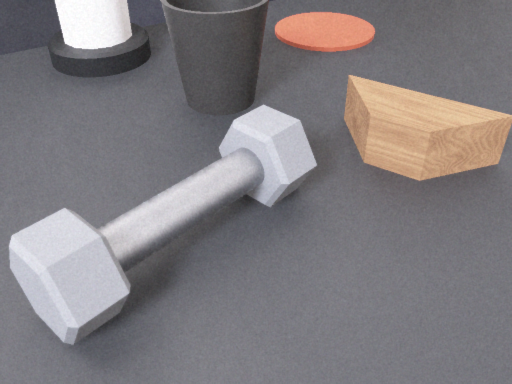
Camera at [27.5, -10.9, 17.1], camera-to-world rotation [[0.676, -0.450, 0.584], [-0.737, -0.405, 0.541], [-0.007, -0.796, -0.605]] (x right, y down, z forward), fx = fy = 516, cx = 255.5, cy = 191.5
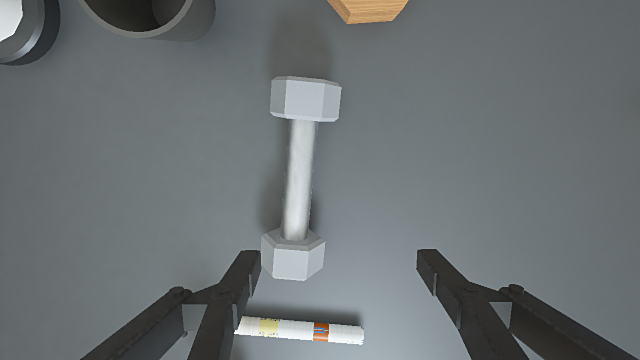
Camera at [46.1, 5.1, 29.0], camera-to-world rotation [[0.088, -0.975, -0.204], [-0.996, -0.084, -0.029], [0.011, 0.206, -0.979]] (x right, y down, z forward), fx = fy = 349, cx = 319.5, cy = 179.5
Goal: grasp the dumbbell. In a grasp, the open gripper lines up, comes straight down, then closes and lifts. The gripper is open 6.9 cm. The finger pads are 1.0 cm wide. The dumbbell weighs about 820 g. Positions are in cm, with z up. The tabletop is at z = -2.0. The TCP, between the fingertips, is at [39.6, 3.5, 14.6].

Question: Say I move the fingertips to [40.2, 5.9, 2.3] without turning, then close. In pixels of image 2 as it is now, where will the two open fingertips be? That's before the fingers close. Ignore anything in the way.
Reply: [254, 183] and [342, 182]

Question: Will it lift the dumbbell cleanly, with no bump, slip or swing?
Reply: No
